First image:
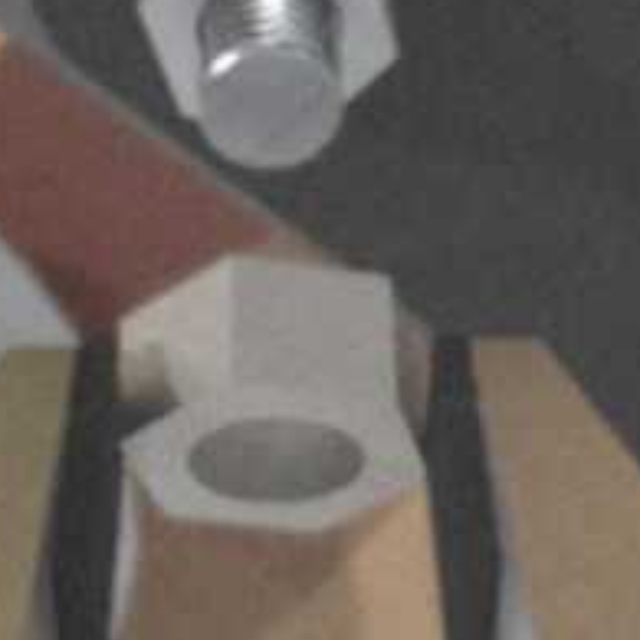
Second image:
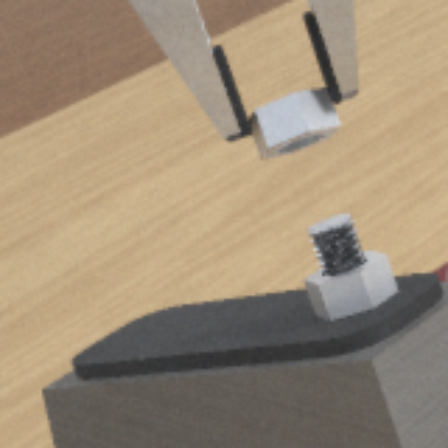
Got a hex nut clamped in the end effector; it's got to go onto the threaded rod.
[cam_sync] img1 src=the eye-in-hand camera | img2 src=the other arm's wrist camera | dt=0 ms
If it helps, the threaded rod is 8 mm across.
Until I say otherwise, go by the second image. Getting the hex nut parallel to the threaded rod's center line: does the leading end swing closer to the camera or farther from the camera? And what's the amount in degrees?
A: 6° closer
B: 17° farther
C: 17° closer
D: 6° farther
B
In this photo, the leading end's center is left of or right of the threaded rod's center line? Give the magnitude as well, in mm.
0.1 mm left
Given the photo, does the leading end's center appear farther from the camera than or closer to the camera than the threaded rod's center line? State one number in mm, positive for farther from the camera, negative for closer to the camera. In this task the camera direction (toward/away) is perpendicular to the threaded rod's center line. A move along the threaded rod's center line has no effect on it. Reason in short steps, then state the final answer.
The second image: leading end at (301, 143), threaded rod at (329, 222)
The first image: leading end at (274, 335), threaded rod at (270, 110)
Let g be the gap along the axis, d the offset away from the second image's camera, and s the offset to the right in the second image
s ≈ -0.1 mm
In the second image it looks 13.6 mm out along the axis: 0.98 g + 0.19 d = 13.6
In the first image it looks 10.7 mm out along the axis: 0.55 g + 0.84 d - 0.01 s = 10.7
Solving: g = 13.1 mm, d = 4.2 mm
Answer: 4.2
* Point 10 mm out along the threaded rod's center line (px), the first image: (271, 225)
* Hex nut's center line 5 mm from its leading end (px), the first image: (275, 427)
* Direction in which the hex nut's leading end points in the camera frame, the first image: [-0.01, -0.80, 0.60]
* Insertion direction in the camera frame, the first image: [0.00, -0.58, 0.81]
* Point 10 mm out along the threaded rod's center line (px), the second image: (308, 164)
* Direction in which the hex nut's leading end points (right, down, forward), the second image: [0.33, 0.94, 0.04]
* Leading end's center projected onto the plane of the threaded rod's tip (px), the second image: (326, 218)
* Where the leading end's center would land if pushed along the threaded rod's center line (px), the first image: (272, 176)
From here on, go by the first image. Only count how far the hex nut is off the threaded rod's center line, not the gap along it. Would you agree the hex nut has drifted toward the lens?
No
